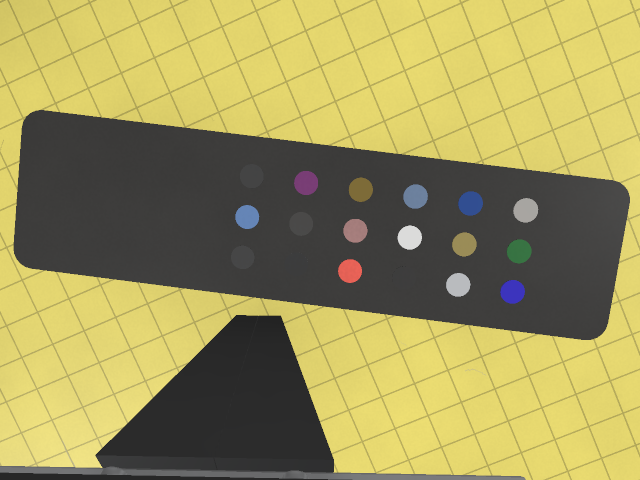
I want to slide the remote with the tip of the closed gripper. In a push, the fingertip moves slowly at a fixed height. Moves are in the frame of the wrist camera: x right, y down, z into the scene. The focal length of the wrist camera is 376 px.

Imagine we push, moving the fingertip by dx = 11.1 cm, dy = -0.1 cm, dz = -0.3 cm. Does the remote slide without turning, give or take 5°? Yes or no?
Yes
